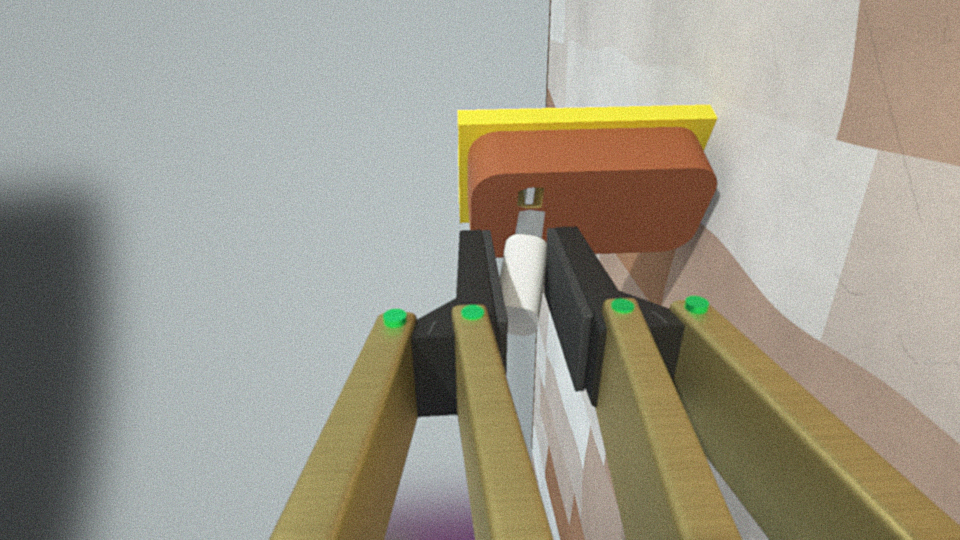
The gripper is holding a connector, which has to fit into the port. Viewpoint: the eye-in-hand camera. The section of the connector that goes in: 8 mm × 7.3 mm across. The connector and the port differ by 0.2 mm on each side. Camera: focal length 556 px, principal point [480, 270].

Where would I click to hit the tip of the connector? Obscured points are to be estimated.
[531, 219]
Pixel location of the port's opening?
[530, 198]
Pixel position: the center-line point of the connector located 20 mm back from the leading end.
[523, 271]
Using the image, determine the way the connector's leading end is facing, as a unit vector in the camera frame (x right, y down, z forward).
[0.16, -0.77, 0.62]
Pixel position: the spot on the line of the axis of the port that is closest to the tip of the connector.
[533, 219]
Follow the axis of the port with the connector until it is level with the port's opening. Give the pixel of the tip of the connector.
[527, 198]
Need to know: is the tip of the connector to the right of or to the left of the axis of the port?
Left
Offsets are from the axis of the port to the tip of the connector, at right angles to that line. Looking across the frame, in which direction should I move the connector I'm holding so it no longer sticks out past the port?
To the right.
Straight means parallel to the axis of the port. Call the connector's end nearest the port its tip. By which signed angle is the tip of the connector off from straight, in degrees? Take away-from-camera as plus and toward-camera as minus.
+3°
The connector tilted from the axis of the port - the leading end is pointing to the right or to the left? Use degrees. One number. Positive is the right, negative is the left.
13
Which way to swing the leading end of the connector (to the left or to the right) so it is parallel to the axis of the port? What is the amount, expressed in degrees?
13° left
